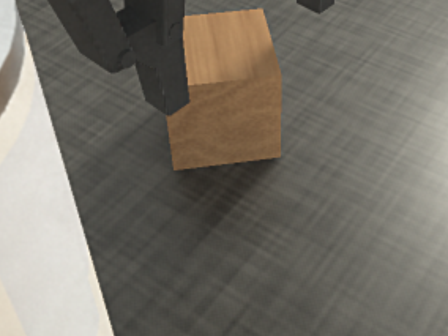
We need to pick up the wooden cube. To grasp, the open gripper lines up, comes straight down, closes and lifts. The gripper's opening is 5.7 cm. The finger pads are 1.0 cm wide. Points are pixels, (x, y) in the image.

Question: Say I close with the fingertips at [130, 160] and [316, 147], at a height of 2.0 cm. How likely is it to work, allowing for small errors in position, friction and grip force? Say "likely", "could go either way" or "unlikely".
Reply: unlikely
